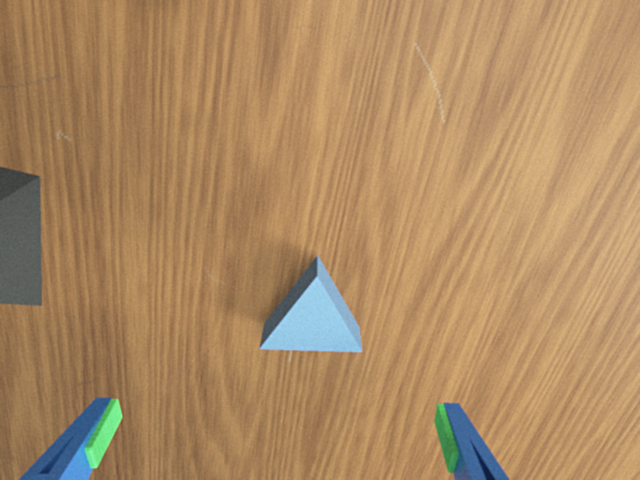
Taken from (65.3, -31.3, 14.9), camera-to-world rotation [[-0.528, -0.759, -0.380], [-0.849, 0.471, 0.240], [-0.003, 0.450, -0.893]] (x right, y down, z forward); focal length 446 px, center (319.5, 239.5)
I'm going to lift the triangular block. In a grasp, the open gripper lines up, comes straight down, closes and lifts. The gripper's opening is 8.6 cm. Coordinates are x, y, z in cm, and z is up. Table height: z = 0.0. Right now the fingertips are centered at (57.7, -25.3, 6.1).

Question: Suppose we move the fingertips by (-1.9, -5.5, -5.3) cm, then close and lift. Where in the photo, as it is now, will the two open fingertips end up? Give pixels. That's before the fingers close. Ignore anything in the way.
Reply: (327, 268) and (561, 272)

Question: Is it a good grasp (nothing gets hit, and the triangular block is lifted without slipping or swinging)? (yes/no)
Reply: no
